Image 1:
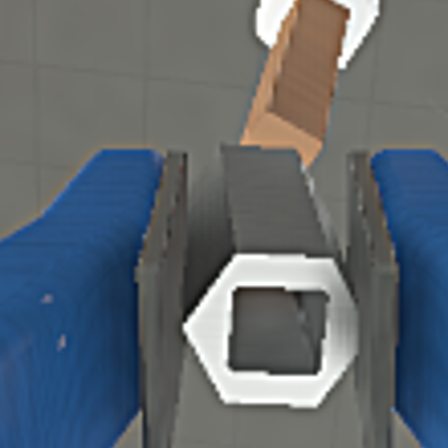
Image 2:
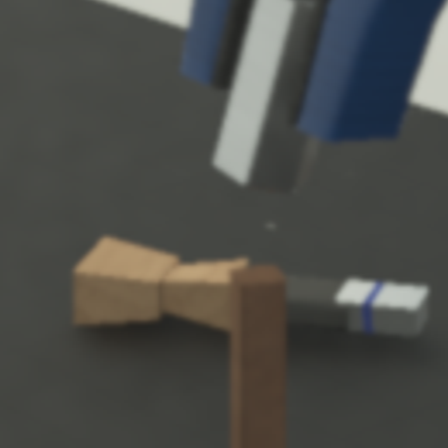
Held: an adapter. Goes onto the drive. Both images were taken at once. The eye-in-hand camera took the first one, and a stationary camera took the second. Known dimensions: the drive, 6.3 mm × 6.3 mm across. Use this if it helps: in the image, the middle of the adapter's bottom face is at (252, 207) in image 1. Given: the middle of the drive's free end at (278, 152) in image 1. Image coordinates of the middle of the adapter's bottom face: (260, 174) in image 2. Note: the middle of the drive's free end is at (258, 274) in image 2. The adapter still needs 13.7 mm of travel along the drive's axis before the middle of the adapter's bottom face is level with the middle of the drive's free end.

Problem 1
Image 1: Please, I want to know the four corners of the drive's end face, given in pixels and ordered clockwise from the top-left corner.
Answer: (266, 110), (324, 143), (290, 192), (233, 160)
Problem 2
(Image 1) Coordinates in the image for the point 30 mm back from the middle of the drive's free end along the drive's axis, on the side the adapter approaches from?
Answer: (232, 318)
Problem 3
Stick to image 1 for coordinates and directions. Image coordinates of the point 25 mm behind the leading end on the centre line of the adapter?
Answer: (276, 324)
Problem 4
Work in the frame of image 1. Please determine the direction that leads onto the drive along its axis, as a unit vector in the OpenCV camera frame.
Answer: [0.12, -0.51, 0.85]
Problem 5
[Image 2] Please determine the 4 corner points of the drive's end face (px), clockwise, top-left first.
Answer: (229, 268), (275, 264), (287, 280), (241, 284)
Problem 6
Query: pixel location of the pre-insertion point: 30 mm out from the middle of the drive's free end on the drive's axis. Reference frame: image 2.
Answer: (258, 58)
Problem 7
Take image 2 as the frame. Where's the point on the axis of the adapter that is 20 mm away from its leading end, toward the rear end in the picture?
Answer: (298, 34)
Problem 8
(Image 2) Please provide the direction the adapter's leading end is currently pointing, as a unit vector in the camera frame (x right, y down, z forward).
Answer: [-0.24, 0.91, 0.33]
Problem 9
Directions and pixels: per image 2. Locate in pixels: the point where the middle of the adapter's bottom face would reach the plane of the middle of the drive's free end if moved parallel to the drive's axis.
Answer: (260, 271)
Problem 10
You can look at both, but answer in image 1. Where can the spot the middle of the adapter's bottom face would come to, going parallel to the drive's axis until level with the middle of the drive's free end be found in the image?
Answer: (271, 141)
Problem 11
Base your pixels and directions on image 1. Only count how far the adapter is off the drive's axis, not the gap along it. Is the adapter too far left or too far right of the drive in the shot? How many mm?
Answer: Left, 0.9 mm
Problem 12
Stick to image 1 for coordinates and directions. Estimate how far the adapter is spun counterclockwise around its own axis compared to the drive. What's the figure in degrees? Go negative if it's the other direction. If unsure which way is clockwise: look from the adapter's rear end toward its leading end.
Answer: 25
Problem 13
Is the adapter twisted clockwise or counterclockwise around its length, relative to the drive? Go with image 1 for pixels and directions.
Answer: Counterclockwise
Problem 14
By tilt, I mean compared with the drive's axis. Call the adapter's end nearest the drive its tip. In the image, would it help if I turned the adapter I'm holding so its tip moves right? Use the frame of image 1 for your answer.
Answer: Yes
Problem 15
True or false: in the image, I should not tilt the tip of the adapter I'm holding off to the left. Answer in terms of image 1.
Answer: True
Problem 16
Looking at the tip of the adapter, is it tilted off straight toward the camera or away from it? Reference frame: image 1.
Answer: Away
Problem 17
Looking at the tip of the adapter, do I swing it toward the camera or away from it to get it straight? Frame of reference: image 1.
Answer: Toward
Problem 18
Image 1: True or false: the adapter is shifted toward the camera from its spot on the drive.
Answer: True
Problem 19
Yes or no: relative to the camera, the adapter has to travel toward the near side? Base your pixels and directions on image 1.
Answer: No
